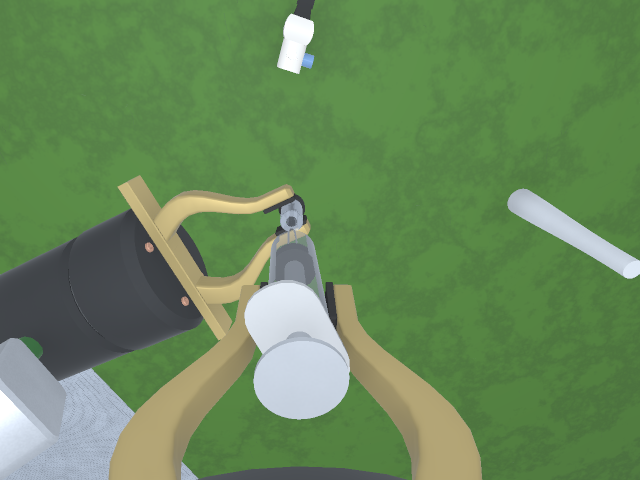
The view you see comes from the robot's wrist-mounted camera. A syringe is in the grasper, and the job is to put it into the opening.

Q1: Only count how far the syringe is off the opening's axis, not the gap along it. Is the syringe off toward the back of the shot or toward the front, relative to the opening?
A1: Toward the back
